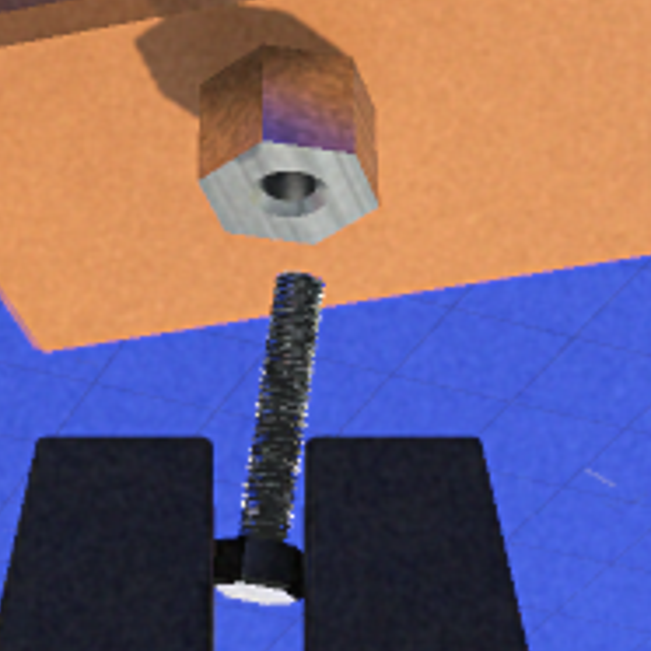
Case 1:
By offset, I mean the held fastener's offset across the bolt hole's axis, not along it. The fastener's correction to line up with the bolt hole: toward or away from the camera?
Away
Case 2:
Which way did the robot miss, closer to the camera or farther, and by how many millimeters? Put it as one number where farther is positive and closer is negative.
-1 mm
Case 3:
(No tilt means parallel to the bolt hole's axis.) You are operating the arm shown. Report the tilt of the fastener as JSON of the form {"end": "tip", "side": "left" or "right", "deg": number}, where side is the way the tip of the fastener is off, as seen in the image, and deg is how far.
{"end": "tip", "side": "right", "deg": 8.6}
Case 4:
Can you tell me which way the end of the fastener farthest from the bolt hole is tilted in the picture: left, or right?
Left
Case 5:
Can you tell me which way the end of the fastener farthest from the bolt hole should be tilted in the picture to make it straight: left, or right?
Right
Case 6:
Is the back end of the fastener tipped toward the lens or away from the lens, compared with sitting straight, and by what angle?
Away from the lens, 13.7°
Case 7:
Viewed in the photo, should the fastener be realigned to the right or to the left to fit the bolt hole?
Left
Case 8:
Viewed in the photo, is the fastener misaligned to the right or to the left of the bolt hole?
Right
